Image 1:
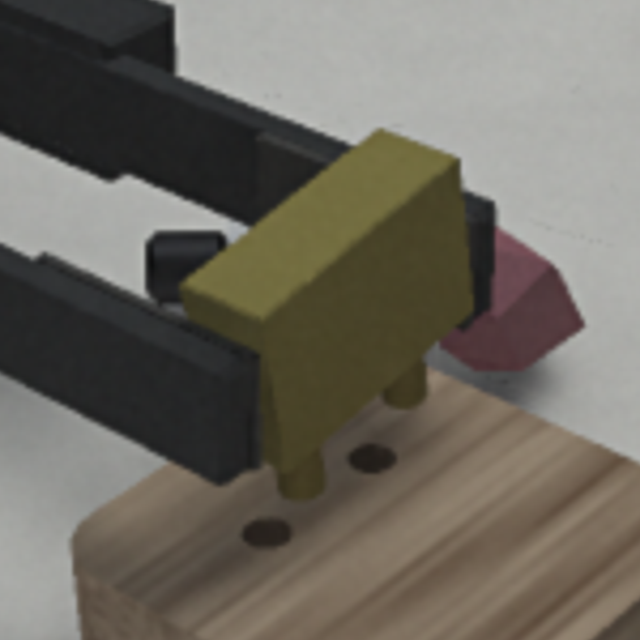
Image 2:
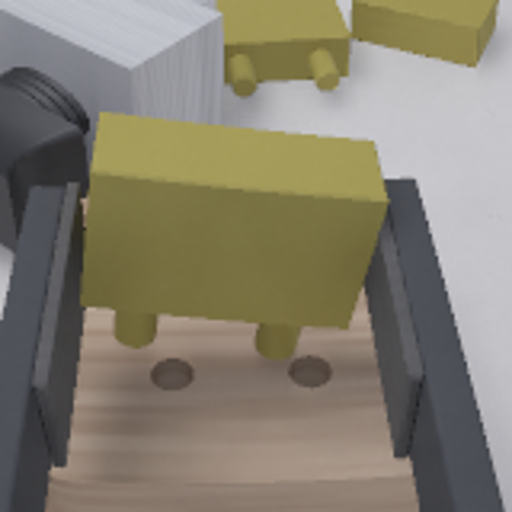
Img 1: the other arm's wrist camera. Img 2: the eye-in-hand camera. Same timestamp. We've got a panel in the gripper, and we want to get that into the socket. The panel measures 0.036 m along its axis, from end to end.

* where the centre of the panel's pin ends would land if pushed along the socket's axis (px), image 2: (205, 367)
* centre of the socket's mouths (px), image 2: (241, 373)
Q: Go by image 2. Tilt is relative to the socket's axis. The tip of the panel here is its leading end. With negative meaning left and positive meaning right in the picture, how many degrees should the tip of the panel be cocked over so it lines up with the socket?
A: 8°
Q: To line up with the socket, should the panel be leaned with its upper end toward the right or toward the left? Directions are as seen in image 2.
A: Its upper end should be leaned toward the left.
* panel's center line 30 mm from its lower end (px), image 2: (233, 191)
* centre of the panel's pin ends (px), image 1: (355, 441)
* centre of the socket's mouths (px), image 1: (320, 495)
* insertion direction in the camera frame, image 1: [0.02, 0.77, 0.64]
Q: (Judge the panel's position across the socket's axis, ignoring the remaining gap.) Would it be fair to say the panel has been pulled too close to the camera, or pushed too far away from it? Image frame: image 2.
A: pushed
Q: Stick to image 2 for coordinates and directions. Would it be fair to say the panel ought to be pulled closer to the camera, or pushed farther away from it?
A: pulled
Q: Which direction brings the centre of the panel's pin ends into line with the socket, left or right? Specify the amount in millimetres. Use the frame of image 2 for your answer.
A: right, 5.5 mm
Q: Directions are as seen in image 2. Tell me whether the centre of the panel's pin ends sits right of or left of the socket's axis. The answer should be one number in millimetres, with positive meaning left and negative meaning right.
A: +5.5
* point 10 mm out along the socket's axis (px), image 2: (241, 330)
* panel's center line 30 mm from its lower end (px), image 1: (328, 259)
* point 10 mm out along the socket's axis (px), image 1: (319, 433)
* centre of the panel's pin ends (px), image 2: (204, 341)
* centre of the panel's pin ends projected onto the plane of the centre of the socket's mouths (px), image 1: (355, 479)
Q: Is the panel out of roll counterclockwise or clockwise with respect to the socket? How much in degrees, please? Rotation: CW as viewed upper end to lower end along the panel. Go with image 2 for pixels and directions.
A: 0°
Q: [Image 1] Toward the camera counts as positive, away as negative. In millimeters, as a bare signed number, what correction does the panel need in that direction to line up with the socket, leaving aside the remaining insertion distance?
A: 3.3
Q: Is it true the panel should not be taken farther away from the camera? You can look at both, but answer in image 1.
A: Yes
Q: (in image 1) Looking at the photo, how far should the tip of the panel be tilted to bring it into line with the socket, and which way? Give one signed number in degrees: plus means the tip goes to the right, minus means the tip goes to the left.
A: -6°
